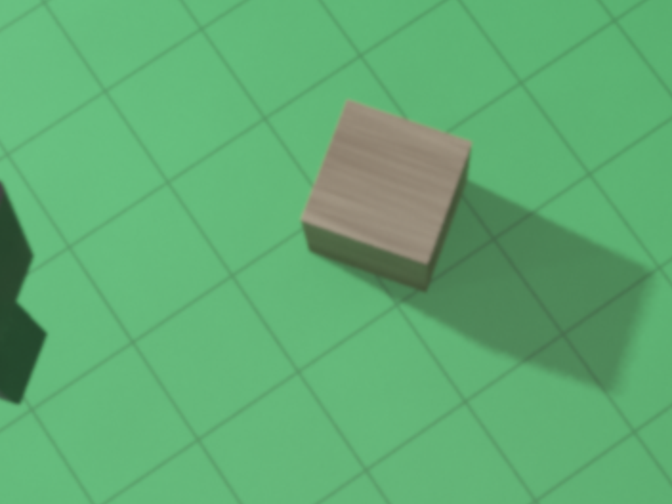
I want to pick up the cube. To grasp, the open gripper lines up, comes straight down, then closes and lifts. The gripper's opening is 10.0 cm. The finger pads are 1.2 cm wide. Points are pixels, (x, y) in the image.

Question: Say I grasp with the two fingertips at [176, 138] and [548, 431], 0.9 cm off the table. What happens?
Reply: It slips out as the fingers close.
